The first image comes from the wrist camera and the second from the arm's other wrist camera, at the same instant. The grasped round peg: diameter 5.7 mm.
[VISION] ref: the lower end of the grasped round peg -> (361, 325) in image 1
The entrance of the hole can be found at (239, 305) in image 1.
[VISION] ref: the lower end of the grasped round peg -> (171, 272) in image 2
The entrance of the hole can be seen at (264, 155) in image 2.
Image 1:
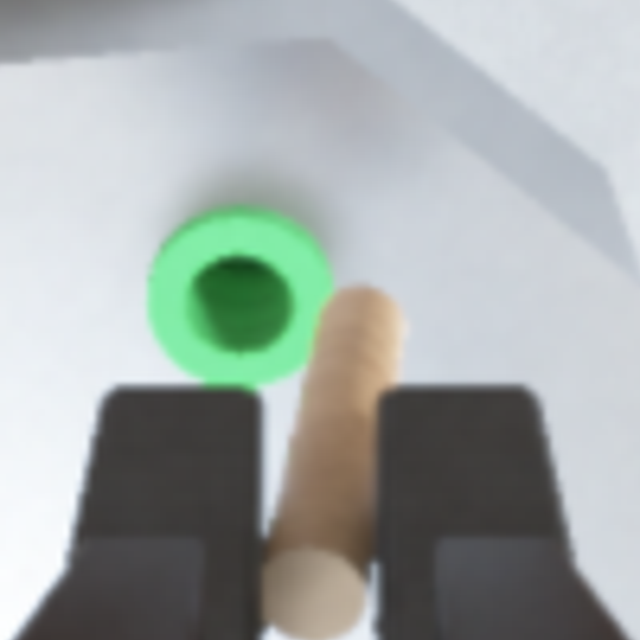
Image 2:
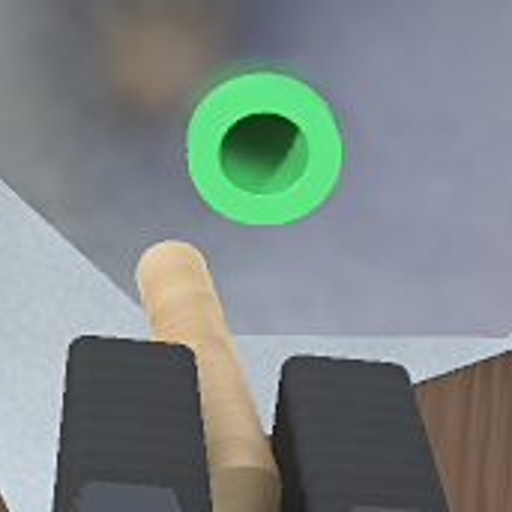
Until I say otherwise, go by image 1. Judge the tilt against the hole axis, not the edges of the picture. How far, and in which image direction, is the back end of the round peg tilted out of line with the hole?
6° to the left
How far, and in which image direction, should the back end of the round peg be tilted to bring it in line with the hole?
6° to the right
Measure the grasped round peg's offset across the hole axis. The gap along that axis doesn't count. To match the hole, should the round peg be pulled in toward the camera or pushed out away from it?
Pushed out
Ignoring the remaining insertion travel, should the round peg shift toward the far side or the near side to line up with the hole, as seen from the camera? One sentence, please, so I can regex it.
It should shift toward the far side.
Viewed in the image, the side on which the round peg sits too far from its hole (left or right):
Right
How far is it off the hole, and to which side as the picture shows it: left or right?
8.2 mm to the right
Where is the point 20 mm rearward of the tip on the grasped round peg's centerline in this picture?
(331, 485)
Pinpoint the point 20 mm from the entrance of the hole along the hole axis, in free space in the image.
(228, 443)
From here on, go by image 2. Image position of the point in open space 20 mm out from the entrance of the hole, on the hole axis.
(290, 265)
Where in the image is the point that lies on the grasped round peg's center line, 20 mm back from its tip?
(214, 409)
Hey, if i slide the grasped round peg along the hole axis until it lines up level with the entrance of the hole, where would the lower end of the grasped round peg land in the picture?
(163, 198)
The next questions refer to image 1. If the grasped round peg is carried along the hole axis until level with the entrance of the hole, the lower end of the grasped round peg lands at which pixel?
(357, 241)
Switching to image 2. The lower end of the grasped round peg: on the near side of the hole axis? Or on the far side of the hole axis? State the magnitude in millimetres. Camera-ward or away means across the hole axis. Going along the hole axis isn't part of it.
2.6 mm to the far side
